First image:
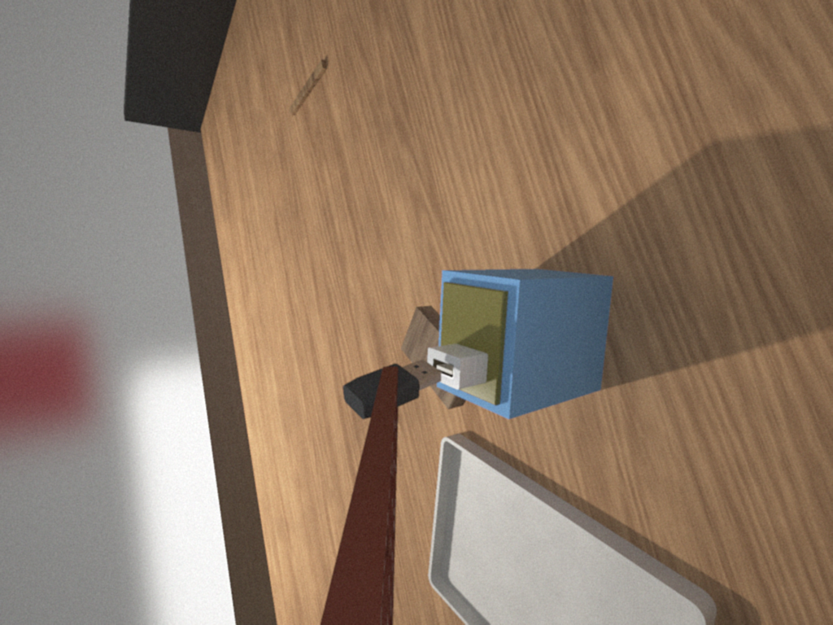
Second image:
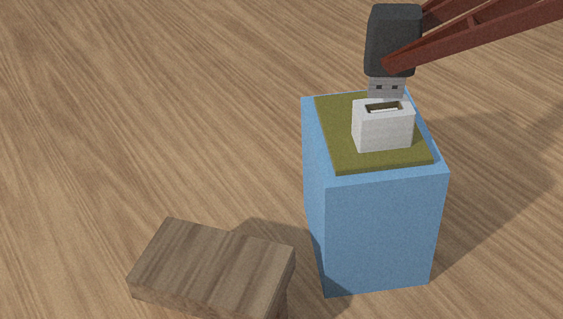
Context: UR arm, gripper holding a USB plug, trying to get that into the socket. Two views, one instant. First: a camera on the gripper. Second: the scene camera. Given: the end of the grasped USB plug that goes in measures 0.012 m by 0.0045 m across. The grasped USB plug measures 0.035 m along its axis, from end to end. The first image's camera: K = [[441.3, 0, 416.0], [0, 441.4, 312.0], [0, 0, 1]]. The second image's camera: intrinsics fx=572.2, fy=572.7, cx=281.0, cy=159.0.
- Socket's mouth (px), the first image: (442, 367)
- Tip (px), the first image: (432, 369)
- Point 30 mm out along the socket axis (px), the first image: (379, 379)
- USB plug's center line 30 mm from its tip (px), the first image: (366, 396)
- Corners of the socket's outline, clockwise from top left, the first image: (433, 358), (453, 365), (452, 378), (432, 369)
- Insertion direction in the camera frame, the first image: [0.80, -0.07, 0.60]
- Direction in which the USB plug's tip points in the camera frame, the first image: [0.80, -0.25, 0.55]
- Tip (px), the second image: (384, 94)
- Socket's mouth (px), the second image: (383, 107)
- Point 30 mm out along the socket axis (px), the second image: (390, 31)
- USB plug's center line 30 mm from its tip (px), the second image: (395, 25)
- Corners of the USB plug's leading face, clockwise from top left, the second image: (367, 89), (401, 89), (402, 99), (367, 98)
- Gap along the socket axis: 5.5 mm
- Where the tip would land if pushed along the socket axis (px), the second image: (383, 106)
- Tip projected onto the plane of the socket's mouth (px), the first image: (442, 367)
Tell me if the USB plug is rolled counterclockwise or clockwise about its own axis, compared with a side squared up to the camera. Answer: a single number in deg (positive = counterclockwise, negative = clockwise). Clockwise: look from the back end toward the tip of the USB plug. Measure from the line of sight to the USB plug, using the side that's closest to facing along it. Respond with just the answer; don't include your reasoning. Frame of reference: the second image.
10
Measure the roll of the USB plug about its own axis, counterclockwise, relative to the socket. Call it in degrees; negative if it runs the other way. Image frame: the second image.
-11
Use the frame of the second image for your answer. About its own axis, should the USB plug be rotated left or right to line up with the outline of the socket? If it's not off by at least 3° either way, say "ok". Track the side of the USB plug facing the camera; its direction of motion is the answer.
Right
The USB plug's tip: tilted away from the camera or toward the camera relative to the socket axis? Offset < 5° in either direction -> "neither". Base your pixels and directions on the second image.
Away
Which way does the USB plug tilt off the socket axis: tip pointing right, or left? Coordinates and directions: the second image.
Left
